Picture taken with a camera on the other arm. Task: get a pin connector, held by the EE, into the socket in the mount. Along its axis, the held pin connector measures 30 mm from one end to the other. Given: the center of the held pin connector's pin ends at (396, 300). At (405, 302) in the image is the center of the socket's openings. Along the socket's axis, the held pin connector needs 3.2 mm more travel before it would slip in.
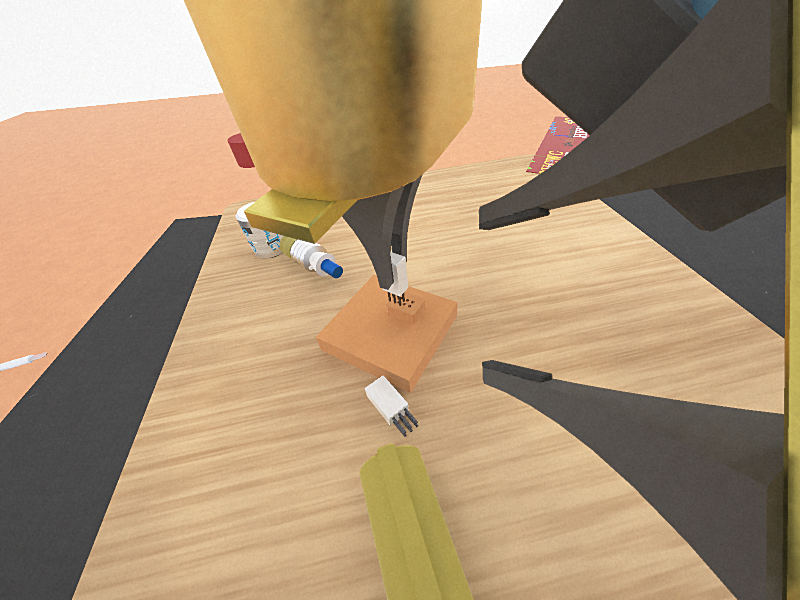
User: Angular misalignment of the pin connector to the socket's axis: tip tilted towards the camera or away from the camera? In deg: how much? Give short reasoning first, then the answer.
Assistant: Tip at (396, 300)
20 mm back along its center line: (393, 273)
If it were straight, that would be at (393, 273)
The difference has a component of 0.4 px away from the camera
At about 1.26 px/mm, that's 0.4 / 1.26 = 0.3 mm
Its upper end leans asin(0.3 / 20) = 1° that way, so its tip points towards the camera
Final answer: towards, 1°
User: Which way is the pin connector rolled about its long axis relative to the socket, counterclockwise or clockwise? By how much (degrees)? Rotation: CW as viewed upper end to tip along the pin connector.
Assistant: clockwise, 3°
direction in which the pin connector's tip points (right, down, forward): [0.07, 0.71, 0.70]
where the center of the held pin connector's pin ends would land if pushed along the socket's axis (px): (397, 304)
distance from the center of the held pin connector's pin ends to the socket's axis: 5.1 mm
